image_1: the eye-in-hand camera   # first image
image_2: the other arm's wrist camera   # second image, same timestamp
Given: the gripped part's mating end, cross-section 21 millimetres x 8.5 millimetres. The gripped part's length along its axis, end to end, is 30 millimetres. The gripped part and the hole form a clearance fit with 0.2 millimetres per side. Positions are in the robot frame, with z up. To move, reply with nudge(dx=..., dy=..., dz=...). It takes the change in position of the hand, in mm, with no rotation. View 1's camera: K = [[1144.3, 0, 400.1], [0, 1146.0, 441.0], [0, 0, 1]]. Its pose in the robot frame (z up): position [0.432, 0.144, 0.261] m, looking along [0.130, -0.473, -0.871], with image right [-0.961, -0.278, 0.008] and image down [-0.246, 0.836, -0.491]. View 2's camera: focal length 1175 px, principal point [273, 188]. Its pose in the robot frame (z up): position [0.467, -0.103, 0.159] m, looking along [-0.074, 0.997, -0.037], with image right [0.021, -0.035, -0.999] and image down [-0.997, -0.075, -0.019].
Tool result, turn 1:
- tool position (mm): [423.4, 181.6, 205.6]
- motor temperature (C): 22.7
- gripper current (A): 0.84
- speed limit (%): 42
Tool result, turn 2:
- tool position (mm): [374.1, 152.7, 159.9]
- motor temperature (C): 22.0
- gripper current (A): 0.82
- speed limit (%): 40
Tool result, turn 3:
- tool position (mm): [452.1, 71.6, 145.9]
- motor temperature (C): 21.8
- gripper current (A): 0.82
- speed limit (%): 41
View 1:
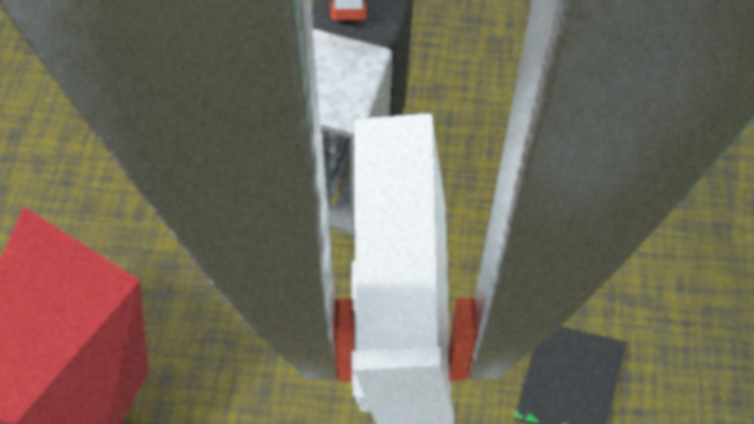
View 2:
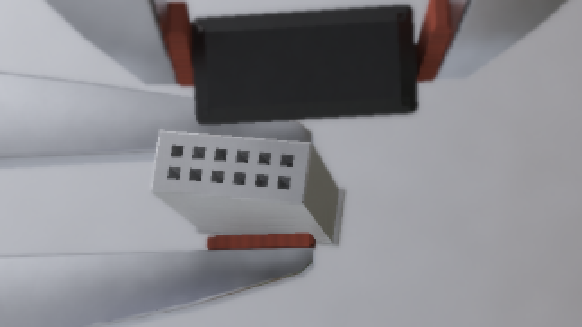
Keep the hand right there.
nudge(dx=0.0, dy=0.0, dz=0.0)
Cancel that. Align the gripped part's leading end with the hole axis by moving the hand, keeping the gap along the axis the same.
nudge(dx=12.7, dy=-1.5, dz=-11.3)
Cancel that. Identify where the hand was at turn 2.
[374.1, 152.7, 159.9]
